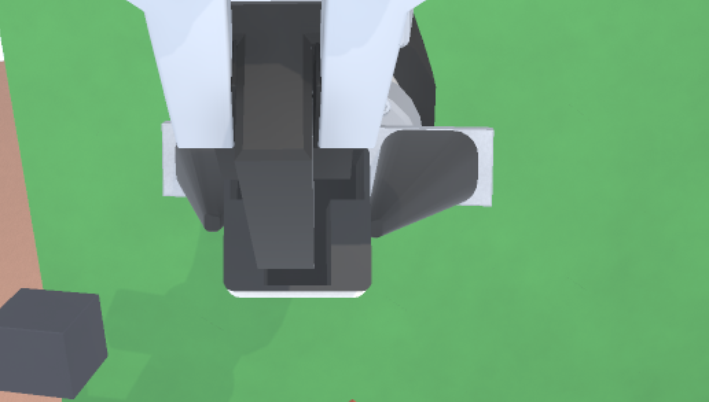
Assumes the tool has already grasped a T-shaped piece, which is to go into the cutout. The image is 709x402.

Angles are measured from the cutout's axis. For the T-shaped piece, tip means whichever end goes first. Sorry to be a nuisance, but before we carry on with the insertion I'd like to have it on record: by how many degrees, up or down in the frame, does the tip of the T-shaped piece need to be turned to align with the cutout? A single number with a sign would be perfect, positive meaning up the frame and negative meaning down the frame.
+14°
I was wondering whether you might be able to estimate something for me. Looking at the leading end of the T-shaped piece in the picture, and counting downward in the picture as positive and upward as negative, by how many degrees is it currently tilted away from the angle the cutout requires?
+14°
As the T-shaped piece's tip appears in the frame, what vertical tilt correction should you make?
Tip tilted up
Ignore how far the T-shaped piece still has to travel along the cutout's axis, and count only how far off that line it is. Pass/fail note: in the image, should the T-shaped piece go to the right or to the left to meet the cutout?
To the right
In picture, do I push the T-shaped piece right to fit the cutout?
Yes
